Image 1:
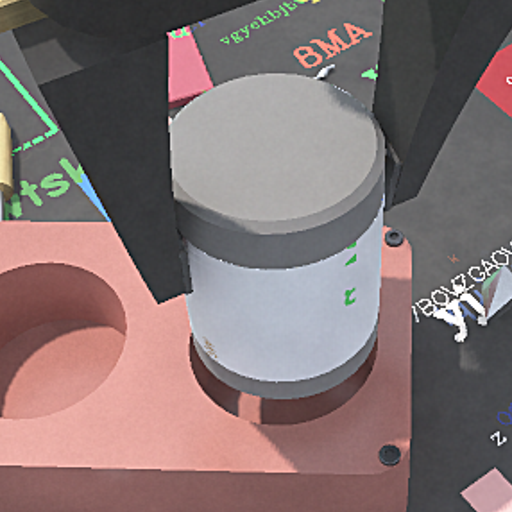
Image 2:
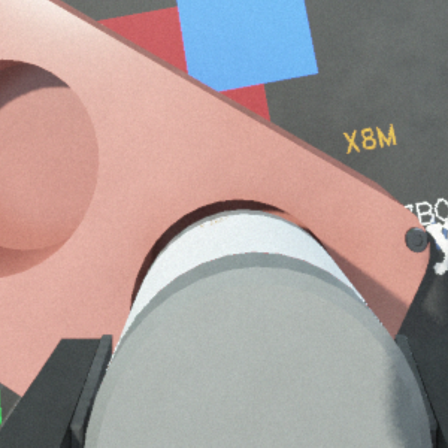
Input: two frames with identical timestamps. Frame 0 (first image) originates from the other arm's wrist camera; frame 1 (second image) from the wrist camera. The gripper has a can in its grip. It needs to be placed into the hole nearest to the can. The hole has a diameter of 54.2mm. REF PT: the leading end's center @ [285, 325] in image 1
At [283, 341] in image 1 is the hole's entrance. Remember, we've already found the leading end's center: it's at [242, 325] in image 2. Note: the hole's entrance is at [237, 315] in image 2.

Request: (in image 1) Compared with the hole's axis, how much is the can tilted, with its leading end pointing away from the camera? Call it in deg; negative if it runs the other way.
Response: -3
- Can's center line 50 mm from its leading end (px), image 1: [276, 201]
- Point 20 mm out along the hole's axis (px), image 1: [277, 301]
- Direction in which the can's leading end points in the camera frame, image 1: [0.01, 0.58, 0.81]
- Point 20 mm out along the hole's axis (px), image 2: [235, 344]
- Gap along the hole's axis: 7.5 mm
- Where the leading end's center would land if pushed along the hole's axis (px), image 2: [243, 315]
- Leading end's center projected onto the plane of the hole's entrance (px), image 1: [287, 340]
